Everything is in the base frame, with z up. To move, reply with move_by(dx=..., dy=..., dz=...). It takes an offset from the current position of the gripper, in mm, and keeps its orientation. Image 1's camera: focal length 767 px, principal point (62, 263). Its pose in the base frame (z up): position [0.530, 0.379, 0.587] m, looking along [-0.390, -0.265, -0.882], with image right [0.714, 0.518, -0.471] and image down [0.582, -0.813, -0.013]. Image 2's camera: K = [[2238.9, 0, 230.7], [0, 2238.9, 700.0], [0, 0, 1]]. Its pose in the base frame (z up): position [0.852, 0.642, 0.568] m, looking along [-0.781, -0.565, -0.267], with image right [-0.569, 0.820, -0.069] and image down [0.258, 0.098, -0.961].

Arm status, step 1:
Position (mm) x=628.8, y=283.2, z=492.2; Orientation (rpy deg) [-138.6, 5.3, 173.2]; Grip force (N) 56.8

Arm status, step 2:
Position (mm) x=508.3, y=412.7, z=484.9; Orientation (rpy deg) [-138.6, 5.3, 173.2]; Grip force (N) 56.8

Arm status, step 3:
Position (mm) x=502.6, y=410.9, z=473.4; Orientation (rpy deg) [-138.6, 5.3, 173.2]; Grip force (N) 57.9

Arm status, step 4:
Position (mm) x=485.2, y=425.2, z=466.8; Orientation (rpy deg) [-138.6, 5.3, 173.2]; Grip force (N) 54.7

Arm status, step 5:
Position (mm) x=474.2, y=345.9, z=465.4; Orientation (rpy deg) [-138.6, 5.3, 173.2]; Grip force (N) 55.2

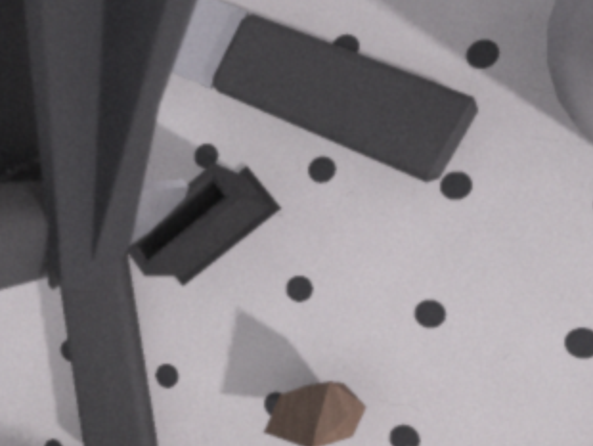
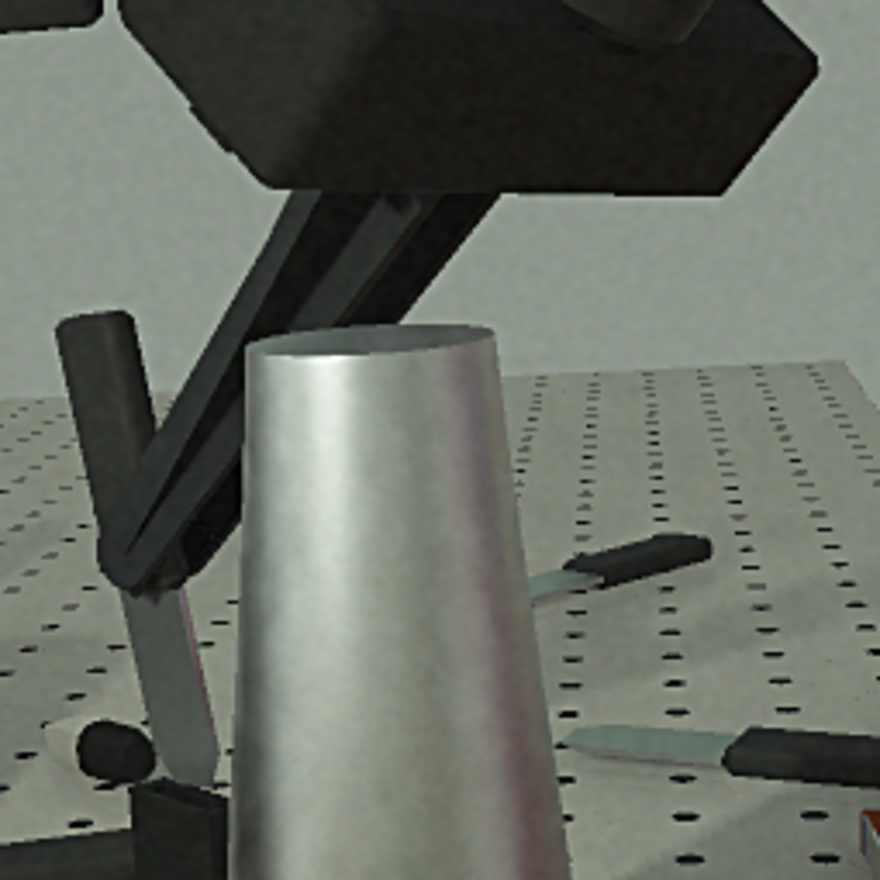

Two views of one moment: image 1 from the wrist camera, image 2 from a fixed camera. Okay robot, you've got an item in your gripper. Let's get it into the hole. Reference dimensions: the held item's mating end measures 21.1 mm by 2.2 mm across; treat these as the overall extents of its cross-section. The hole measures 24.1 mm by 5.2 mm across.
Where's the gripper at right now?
x=474.2, y=345.9, z=465.4
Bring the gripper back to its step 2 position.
move_by(dx=34.1, dy=66.8, dz=19.5)
